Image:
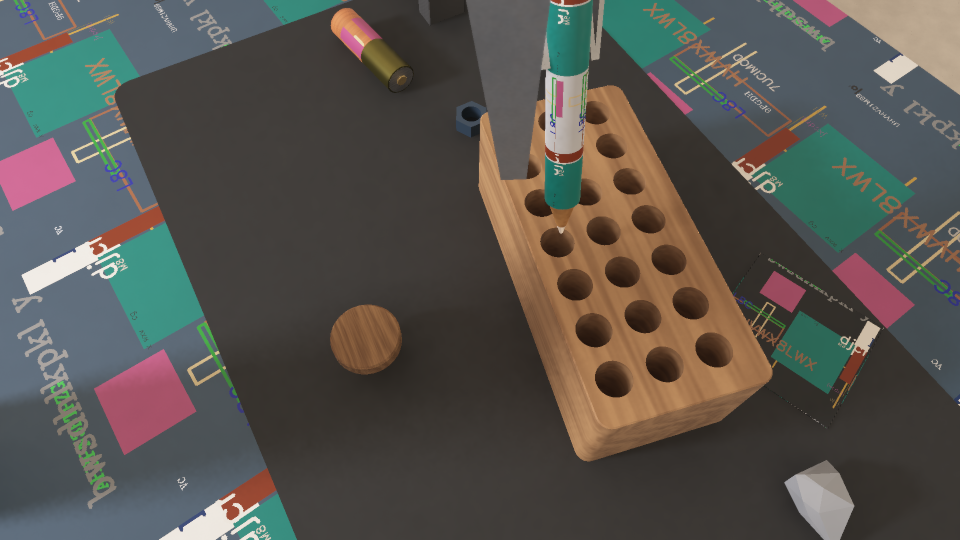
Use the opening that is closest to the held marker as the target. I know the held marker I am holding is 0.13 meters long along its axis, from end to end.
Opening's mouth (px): [557, 242]
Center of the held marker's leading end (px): [561, 232]
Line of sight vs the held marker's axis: 44°
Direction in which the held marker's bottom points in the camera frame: [0.07, 0.66, 0.75]
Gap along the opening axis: 11 mm
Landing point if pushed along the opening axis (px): [558, 244]
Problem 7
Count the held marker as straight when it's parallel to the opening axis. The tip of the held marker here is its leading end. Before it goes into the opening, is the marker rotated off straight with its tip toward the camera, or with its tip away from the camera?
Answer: It's rotated with its tip toward the camera.
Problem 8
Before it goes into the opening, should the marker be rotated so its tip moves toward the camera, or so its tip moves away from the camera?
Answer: It should be rotated so its tip moves away from the camera.
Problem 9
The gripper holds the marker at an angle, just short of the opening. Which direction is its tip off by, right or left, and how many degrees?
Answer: Right, 8 degrees
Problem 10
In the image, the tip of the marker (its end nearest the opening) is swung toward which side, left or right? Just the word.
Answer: right
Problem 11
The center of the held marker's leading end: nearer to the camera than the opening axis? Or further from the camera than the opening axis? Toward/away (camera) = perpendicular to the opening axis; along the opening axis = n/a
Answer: Nearer
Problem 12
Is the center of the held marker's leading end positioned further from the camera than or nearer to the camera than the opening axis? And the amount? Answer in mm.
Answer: Nearer, 1 mm
